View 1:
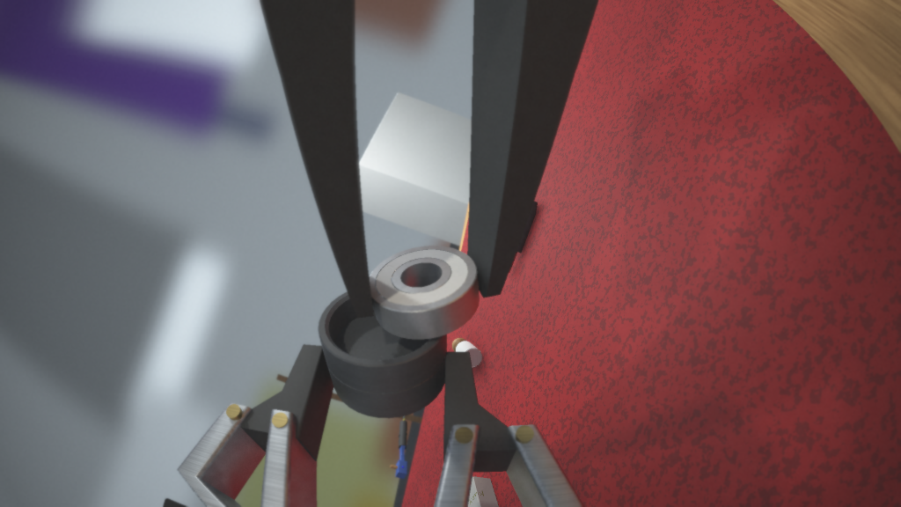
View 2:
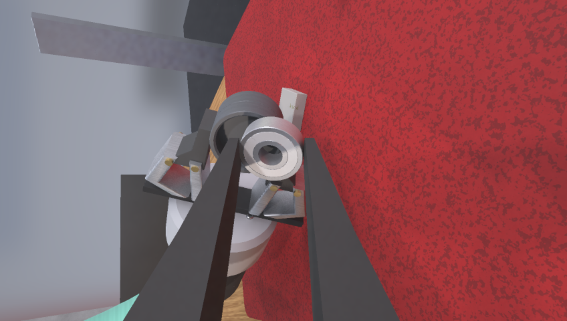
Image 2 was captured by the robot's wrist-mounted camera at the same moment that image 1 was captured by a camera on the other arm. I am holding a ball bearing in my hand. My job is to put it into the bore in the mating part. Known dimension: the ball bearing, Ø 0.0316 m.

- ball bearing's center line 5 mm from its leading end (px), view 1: [423, 288]
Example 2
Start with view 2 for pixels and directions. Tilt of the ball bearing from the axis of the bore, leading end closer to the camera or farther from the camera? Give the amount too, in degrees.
closer, 1.4 deg
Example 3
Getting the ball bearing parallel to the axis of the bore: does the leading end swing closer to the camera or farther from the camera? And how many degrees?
farther, 1.4 deg
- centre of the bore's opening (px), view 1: [381, 318]
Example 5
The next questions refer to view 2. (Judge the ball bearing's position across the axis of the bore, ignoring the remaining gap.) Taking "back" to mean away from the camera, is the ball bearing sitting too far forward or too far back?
too far forward
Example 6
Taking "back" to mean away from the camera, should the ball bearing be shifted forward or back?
back
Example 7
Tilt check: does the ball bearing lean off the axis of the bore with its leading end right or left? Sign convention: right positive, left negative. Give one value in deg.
7.9
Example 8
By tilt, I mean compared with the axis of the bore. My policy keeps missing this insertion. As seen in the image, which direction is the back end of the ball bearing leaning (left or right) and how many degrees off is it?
Left, 7.9 degrees
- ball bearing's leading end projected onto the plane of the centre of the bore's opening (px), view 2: [273, 141]
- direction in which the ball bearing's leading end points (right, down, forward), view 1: [0.12, 0.84, 0.53]
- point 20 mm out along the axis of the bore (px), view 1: [375, 259]
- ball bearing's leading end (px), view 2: [273, 144]
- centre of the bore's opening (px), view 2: [246, 144]
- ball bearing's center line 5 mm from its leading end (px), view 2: [272, 149]
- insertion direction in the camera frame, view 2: [0.00, -0.58, 0.81]
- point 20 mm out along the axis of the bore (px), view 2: [242, 167]
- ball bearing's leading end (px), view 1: [426, 301]
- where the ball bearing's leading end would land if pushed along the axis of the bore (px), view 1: [426, 307]
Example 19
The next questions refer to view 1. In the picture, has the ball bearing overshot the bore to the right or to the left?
It has overshot to the right.
